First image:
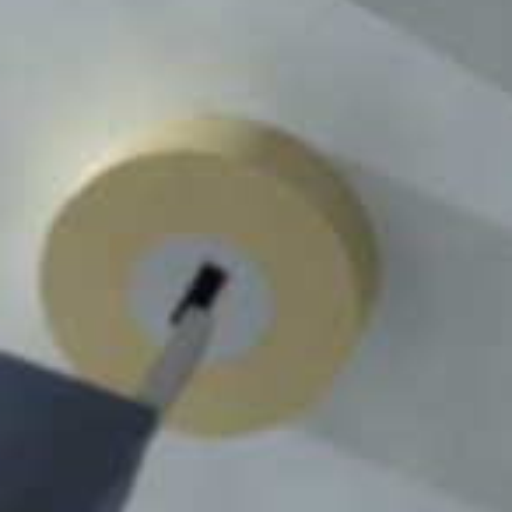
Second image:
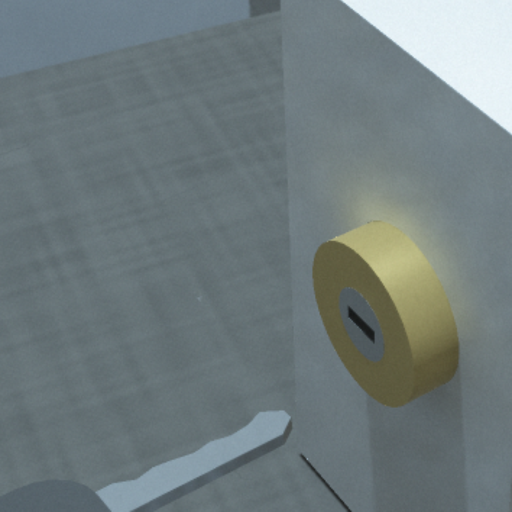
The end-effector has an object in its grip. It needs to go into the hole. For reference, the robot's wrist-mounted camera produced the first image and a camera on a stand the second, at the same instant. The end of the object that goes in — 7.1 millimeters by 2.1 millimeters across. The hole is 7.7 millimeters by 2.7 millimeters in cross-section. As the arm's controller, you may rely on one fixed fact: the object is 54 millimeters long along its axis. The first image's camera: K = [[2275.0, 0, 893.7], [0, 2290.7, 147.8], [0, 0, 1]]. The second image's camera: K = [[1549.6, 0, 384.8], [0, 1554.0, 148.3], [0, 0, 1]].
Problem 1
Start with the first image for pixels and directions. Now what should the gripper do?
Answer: Twist the object 10° clockwise, as seen from its back end. Move the object 6.5 mm left and 7.0 mm down in the image. Then push it straight in.
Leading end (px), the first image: (199,330)
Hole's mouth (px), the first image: (199,298)
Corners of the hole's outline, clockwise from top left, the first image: (204,258), (231,273), (193,336), (167,322)
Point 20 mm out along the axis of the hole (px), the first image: (132,404)
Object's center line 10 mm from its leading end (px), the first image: (163,388)
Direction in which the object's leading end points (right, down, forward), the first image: [0.00, -0.38, 0.92]
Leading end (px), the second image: (288,419)
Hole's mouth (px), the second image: (361,324)
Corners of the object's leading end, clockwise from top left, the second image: (283,410), (291,417), (292,427), (285,421)
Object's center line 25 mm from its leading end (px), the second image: (143,492)
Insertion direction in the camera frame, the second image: [0.82, -0.34, 0.46]
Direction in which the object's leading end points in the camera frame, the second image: [0.82, -0.34, 0.46]
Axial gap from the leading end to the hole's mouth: 20.1 mm
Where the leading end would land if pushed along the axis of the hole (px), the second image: (394,365)
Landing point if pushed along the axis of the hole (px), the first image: (261,228)
